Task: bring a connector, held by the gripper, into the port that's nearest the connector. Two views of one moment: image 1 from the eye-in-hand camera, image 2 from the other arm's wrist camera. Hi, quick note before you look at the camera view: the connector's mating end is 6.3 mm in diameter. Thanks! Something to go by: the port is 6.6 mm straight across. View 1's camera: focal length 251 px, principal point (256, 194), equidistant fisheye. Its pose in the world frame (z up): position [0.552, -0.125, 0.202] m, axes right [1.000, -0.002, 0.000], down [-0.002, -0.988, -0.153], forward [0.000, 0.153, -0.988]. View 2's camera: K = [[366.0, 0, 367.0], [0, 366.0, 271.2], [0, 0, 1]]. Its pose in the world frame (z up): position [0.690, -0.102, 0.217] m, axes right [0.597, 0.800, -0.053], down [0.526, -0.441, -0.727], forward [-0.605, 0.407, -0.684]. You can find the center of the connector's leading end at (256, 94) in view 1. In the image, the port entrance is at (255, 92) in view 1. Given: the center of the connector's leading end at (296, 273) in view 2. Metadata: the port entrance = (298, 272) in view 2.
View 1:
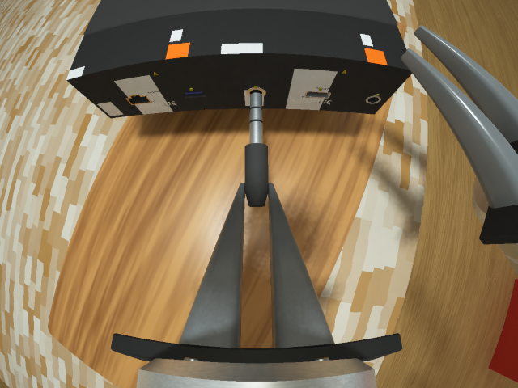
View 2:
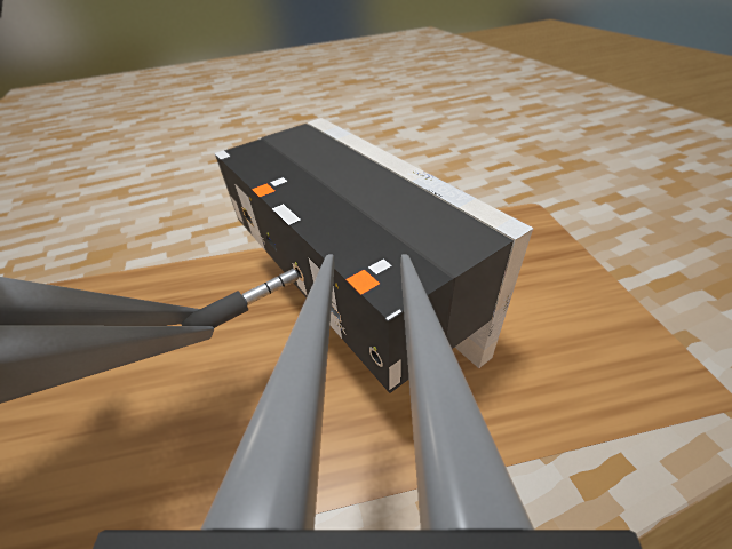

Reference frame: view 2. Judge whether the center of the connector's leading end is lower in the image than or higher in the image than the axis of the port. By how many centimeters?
0.00 cm

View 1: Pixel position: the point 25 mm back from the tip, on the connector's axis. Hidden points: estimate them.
(256, 137)

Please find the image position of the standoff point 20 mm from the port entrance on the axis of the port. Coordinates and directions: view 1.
(256, 126)

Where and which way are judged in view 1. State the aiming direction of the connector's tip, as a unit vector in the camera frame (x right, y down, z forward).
[-0.01, -0.99, 0.16]

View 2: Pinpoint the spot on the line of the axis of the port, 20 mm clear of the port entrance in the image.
(263, 290)

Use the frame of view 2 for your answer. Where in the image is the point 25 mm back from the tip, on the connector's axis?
(252, 295)

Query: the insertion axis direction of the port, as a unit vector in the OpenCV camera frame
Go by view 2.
[0.80, -0.44, 0.41]

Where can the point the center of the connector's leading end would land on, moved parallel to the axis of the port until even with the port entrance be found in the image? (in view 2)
(298, 272)

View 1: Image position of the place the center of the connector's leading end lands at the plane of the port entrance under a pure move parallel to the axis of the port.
(256, 92)
